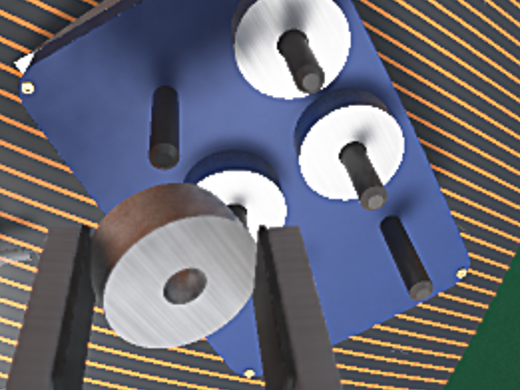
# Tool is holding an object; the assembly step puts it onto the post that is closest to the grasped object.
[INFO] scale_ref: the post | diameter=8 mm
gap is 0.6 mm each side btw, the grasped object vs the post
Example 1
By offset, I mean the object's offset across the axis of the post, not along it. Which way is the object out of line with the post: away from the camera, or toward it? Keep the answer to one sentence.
It is out of line away from the camera.

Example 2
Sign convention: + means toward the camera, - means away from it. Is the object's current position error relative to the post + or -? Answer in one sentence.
The error is -.

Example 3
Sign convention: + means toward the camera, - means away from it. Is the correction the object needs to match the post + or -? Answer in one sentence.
The correction is +.

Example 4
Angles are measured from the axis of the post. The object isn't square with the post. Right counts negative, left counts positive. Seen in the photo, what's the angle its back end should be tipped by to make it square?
21.2°

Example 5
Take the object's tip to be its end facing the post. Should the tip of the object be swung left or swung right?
It should be swung right.
